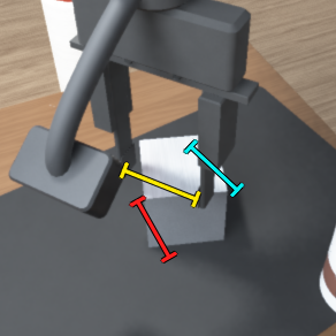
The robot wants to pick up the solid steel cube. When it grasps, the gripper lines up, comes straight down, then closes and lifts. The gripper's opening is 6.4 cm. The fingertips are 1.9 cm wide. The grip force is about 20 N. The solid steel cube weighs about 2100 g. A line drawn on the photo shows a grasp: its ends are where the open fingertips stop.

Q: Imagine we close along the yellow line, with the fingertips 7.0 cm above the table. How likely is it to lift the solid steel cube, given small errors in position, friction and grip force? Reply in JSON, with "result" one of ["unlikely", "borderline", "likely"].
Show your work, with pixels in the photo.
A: Open fingertips: [124, 170] and [196, 199]
Way in: clear.
Between the pads: nothing. They close 0.6 cm short of it.
Answer: {"result": "unlikely"}
